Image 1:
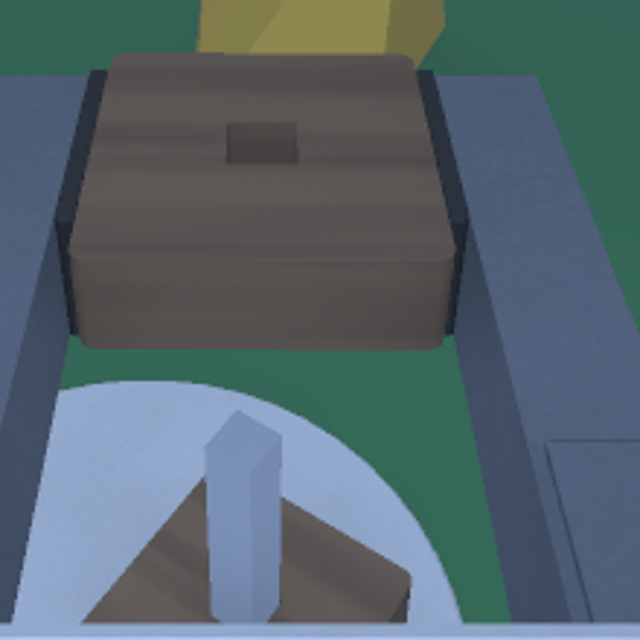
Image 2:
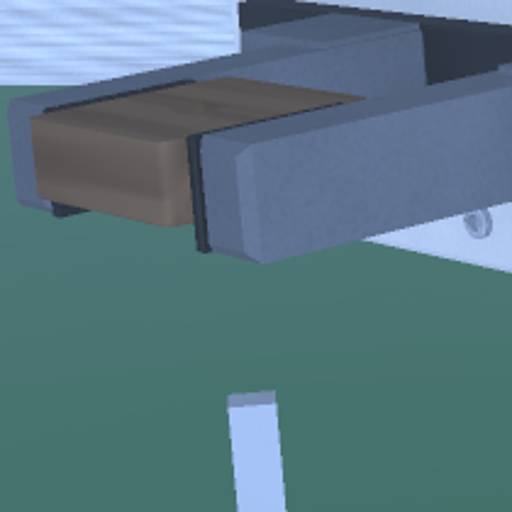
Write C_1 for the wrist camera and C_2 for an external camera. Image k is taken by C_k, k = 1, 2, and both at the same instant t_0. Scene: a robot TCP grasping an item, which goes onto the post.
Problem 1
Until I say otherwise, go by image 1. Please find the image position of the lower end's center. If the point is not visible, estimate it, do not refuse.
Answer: x=261, y=228

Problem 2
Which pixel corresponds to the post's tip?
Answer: x=243, y=440

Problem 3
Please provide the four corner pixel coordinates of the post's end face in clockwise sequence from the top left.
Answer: x=236, y=409, x=281, y=434, x=250, y=474, x=204, y=447

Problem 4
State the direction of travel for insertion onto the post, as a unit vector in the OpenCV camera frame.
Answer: [0.00, 0.85, 0.53]

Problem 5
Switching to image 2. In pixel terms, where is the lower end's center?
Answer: x=203, y=188

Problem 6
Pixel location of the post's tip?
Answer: x=251, y=399

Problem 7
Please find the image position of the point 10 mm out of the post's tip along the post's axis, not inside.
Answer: x=244, y=323

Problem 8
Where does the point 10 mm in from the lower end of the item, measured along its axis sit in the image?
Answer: x=196, y=111

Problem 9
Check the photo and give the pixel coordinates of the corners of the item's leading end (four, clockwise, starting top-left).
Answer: x=33, y=197, x=234, y=153, x=378, y=179, x=168, y=229

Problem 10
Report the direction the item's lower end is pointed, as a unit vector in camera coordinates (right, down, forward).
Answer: [0.10, 0.98, 0.15]

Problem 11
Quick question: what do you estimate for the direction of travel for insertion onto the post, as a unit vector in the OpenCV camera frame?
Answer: [0.09, 0.98, 0.16]

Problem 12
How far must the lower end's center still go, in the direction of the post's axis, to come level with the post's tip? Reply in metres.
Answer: 0.0281 m

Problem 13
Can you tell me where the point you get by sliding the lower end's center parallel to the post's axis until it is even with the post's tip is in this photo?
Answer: x=223, y=401

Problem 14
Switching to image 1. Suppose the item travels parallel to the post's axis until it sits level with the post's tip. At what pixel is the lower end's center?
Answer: x=261, y=418

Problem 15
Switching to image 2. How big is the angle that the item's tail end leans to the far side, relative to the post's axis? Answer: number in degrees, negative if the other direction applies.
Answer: 0

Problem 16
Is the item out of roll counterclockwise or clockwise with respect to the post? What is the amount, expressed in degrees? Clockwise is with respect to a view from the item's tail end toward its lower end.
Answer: Counterclockwise, 34°
